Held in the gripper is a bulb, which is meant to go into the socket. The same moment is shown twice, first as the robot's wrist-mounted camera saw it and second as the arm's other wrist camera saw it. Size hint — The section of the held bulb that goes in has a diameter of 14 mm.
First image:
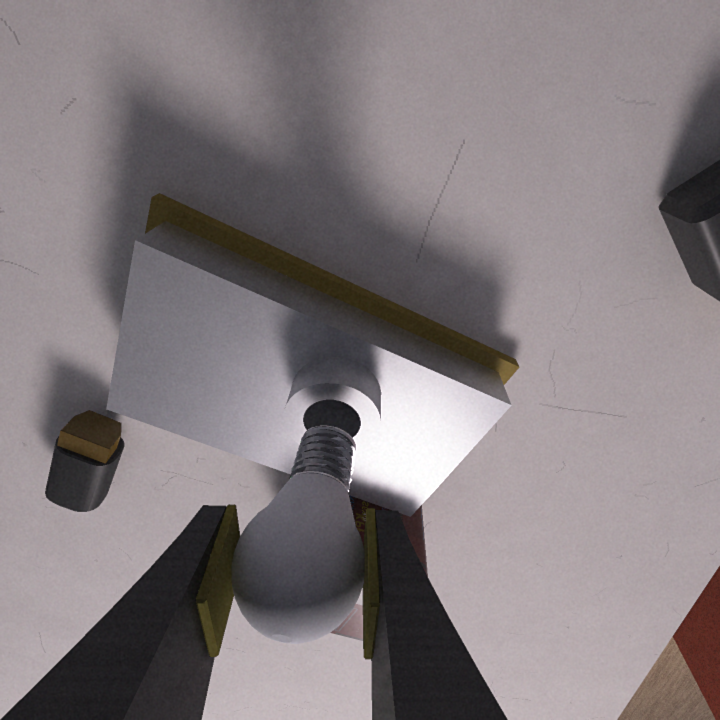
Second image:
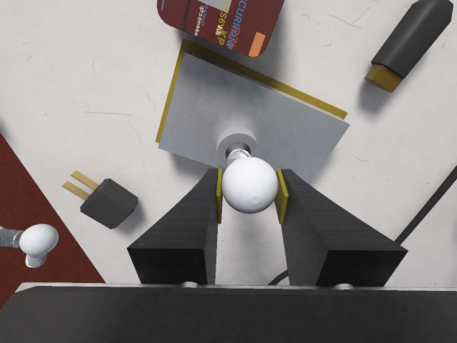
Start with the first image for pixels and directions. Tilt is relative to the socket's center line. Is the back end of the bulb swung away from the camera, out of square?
Yes
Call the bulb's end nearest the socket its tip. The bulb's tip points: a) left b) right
b
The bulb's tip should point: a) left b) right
a
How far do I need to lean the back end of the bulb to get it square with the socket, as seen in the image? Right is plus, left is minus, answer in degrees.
4°
